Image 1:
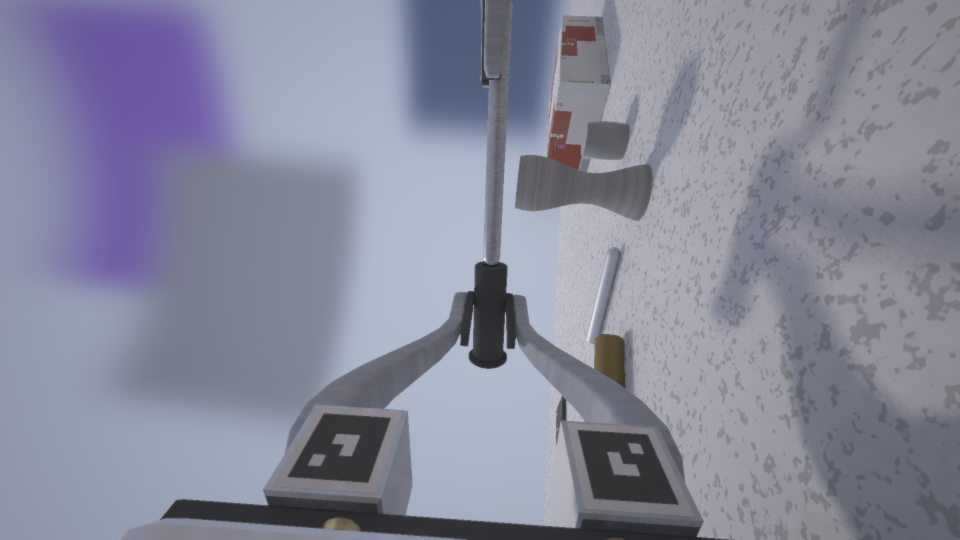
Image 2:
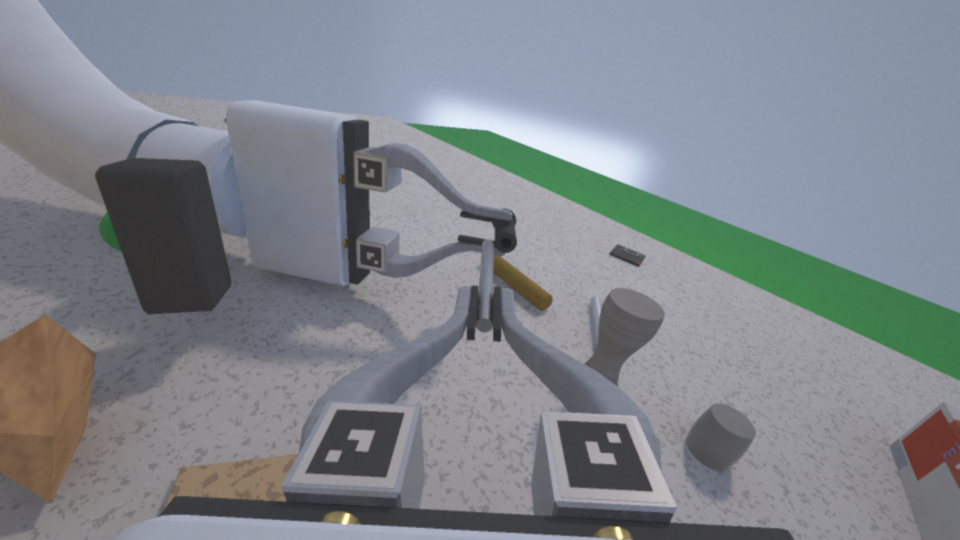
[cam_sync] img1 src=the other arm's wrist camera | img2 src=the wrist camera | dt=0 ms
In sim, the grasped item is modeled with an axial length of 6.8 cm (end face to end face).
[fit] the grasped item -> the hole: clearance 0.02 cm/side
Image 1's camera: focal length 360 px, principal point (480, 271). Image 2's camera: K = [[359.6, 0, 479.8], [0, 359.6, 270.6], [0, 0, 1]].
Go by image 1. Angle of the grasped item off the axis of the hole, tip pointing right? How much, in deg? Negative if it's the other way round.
0
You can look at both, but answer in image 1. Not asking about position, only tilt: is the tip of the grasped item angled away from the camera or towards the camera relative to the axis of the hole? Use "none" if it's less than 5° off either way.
none
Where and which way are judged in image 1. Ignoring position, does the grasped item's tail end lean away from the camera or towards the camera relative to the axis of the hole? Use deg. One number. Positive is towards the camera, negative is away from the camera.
0
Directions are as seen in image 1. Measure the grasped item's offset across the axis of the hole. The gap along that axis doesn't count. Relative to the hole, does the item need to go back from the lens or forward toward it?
Back from the lens, 8.7 mm.
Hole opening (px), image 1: (491, 264)
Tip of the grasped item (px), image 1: (491, 264)
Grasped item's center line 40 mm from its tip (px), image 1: (497, 125)
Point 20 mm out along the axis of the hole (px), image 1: (493, 204)
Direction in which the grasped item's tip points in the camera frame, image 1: [-0.03, 0.95, 0.30]
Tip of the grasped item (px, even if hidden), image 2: (487, 242)
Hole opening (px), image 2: (505, 243)
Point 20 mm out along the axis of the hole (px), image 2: (507, 260)
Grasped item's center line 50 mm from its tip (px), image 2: (485, 295)
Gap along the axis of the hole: 2.6 mm
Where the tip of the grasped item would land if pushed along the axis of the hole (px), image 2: (487, 240)
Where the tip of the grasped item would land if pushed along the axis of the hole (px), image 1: (491, 272)
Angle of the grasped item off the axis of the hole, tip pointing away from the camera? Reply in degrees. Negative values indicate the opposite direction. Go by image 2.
0
